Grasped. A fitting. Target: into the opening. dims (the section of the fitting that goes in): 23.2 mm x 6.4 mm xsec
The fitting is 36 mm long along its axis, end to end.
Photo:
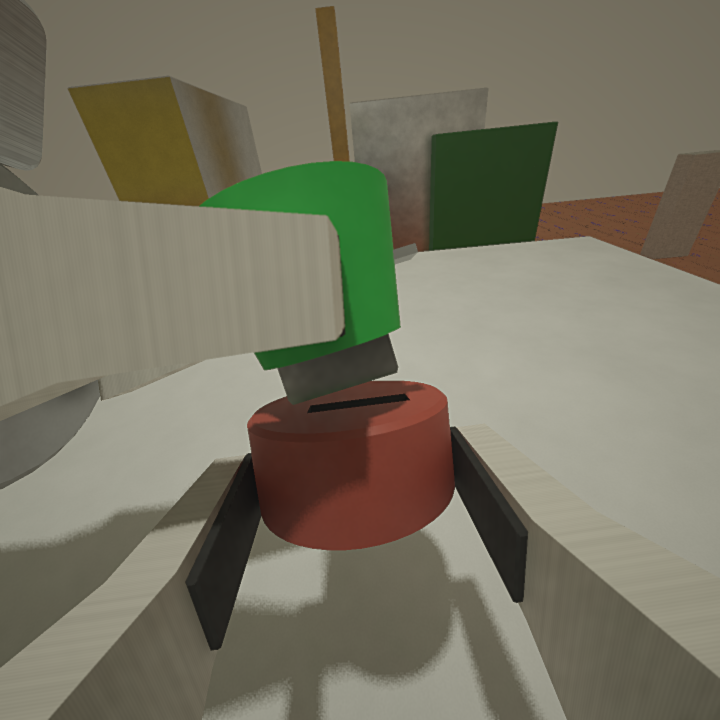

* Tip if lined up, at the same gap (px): [355, 377]
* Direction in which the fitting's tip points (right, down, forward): [0.29, 0.95, 0.12]
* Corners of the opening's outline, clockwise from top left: [310, 405], [405, 393], [410, 400], [306, 413]
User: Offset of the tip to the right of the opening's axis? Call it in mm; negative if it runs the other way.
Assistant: -2.4
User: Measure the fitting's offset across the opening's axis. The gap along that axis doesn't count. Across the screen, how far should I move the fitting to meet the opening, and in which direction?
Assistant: 2.4 mm to the right
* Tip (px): [345, 385]
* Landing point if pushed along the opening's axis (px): [349, 413]
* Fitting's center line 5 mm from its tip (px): [338, 363]
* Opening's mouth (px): [358, 402]
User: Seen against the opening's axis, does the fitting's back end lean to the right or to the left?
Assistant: Left
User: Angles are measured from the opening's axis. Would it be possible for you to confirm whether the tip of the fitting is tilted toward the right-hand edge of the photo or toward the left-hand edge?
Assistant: It is tilted toward the right-hand edge.
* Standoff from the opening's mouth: 6.1 mm
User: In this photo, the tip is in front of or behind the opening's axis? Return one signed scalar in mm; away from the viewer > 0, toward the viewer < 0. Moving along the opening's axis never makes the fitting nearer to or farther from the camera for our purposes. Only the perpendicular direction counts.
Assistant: -8.2
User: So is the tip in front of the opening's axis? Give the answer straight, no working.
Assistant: Yes
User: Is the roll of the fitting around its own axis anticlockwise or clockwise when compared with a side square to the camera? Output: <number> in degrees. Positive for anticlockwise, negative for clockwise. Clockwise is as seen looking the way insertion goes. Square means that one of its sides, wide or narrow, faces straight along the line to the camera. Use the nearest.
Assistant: -5
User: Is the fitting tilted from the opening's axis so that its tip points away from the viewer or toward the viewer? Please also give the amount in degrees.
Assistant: 0°
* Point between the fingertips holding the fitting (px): [345, 296]
